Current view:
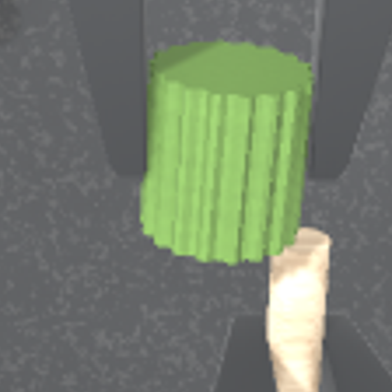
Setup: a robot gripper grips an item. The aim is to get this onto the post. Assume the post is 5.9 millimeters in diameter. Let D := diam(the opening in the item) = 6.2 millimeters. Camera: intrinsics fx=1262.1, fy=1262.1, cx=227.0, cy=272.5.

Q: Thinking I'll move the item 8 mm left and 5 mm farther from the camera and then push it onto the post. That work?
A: Not yet. That move goes the wrong way. Tilt the item's tail end 3 degrees left, pivoting on its leading end. Shift the item 8 mm right and 5 mm farther from the camera. Then push it straight on.
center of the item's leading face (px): x=219, y=226
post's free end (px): x=301, y=240
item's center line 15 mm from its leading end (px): x=231, y=80
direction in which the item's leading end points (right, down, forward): [-0.08, 0.88, 0.47]
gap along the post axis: 3 mm
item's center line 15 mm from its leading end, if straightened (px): x=224, y=80
